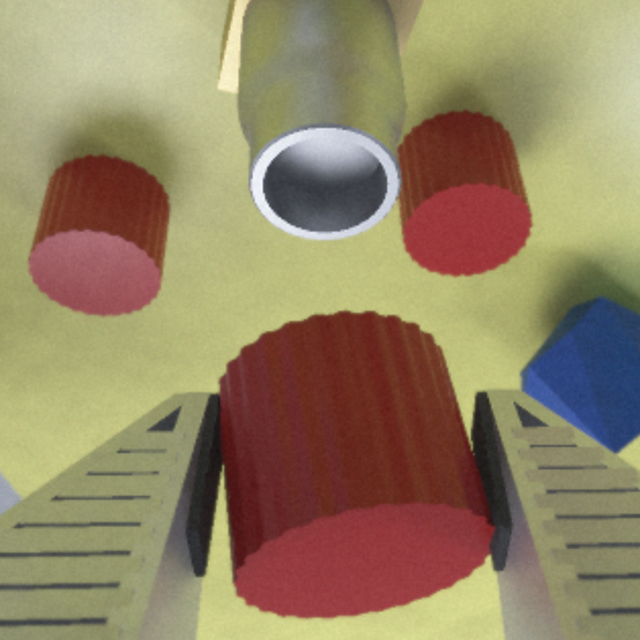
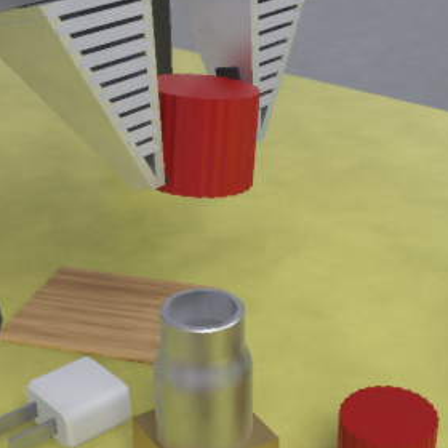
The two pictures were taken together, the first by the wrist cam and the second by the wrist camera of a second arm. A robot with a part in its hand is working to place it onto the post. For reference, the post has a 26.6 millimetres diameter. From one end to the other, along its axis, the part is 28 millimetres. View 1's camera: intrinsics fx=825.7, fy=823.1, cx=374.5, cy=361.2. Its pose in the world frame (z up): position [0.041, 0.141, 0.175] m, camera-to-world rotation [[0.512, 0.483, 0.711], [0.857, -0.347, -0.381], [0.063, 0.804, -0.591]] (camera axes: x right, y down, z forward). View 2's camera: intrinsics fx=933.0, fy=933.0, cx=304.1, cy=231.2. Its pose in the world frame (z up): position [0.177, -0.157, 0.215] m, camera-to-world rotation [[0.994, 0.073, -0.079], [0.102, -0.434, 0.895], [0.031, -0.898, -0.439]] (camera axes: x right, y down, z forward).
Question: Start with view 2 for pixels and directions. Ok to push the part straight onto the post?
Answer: Not yet. Swing the part's tail end 4 degrees to the left and 5 degrees nearer to the camera, pivoting on its leading end. Shift the part 0.8 mm to the right and 0.7 mm nearer to the camera. Then push it straight on.
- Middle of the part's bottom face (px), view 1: (333, 385)
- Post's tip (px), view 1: (325, 187)
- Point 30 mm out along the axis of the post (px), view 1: (330, 320)
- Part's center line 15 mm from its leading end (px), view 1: (350, 477)
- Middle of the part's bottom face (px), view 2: (196, 179)
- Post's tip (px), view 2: (202, 308)
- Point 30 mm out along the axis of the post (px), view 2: (200, 221)
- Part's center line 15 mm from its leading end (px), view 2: (199, 130)
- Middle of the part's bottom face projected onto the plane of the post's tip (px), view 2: (199, 307)
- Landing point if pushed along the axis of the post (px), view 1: (325, 182)
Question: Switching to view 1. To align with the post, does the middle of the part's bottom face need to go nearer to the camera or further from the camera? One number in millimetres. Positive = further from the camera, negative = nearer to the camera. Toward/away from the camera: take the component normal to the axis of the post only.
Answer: 1.1
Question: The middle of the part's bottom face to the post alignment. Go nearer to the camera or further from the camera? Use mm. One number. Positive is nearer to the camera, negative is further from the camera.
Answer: -1.1
